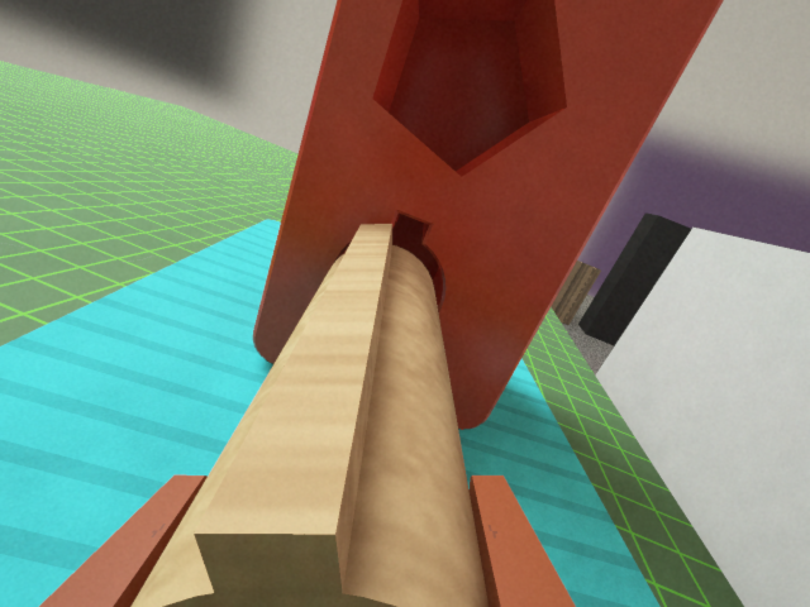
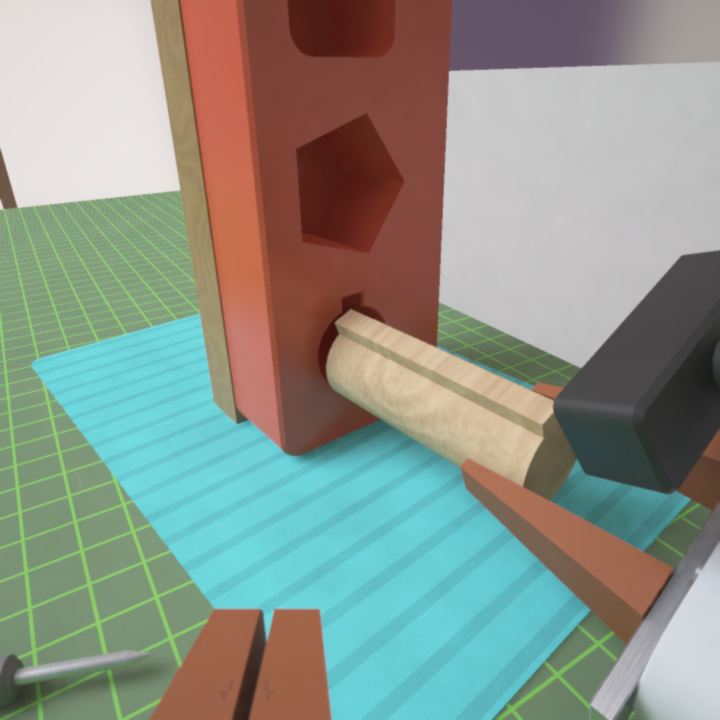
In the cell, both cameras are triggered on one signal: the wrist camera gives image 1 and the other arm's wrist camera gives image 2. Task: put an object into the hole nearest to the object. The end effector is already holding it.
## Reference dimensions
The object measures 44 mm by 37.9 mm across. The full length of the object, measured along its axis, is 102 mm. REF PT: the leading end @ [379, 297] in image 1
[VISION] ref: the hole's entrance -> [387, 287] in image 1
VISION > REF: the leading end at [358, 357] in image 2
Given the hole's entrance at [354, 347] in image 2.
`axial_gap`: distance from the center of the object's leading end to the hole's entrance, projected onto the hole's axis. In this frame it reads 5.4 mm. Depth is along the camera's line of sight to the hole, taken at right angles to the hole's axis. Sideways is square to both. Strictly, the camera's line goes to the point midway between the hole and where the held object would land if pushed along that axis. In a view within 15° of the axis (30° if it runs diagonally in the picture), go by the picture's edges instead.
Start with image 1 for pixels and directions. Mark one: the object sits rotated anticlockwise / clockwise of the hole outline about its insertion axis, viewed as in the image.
anticlockwise
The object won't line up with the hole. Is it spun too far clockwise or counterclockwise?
It's spun 21° too far counterclockwise.
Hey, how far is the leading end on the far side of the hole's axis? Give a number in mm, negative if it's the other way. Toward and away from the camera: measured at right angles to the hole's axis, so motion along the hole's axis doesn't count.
2.3
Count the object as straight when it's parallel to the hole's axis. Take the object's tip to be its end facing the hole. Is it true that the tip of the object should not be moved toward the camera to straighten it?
Yes
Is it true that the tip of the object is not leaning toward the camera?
No
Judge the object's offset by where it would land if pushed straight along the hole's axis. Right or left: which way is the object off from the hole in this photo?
It's off to the left.
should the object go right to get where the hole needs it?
yes
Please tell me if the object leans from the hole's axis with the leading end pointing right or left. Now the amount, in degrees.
Left, 4°
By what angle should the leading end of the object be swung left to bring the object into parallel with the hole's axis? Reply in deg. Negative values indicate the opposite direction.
-4
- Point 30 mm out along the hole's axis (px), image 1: [376, 321]
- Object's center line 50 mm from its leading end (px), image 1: [363, 384]
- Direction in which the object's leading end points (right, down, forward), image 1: [0.01, -0.40, 0.92]
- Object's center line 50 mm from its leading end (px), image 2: [440, 400]
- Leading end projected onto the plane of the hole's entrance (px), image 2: [351, 353]
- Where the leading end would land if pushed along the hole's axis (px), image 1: [381, 292]
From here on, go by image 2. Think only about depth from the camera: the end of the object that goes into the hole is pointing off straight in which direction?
Toward the camera
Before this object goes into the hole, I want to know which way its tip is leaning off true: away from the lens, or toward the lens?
Toward the lens
